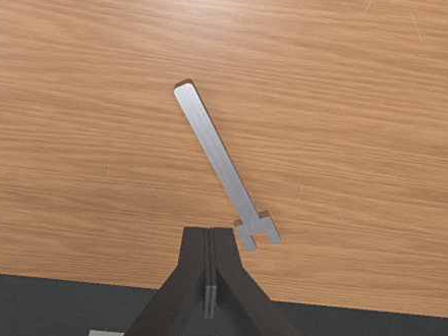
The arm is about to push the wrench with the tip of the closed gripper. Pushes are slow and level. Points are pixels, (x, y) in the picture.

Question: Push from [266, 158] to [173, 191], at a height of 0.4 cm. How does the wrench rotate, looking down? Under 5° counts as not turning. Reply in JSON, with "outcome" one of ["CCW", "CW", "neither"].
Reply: {"outcome": "CCW"}
